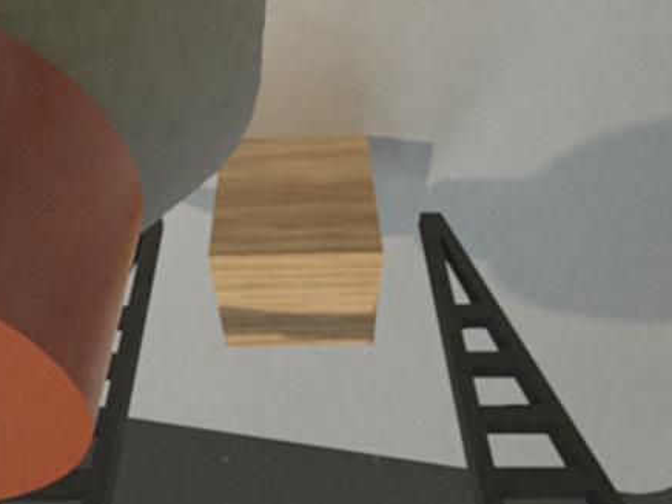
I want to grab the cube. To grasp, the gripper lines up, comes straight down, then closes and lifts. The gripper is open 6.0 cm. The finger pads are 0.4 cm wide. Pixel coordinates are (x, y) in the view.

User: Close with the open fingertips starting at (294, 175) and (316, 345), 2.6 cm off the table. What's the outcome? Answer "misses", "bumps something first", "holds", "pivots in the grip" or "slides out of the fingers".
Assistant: holds
